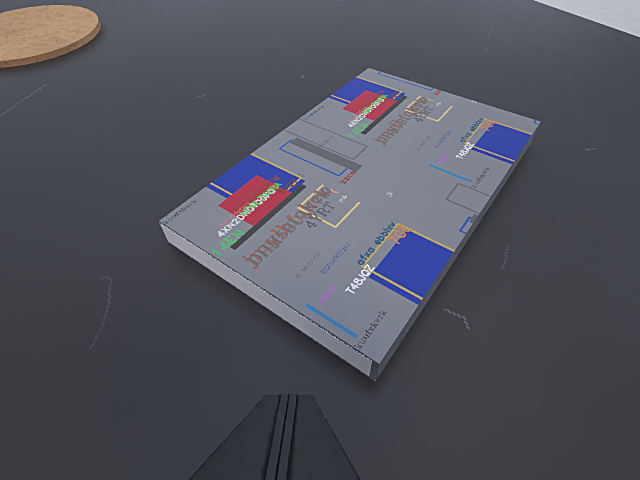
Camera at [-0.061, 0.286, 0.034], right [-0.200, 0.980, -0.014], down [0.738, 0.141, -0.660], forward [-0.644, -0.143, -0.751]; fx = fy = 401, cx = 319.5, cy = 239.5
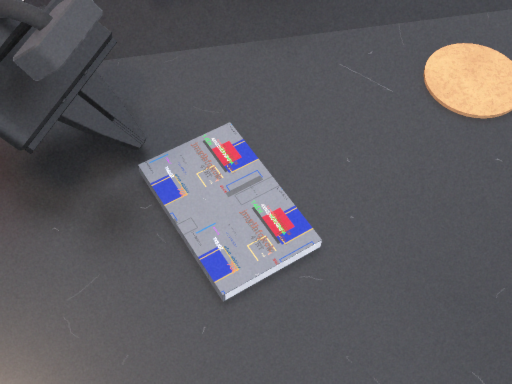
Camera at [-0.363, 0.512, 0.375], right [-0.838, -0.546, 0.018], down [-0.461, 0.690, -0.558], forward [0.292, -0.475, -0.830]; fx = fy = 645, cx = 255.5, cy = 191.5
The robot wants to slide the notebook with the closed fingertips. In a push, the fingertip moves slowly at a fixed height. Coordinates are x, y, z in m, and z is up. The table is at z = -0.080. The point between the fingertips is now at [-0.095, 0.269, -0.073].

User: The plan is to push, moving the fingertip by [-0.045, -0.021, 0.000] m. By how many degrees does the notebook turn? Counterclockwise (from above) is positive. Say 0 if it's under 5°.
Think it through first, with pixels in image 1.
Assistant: The push goes from [289, 404] to [264, 259].
In image 1, it goes mostly up.
The center of mass is at [370, 177].
The push's line passes left of the center of mass.
Pushing up, left of the center of mass, turns it clockwise.
Answer: -9
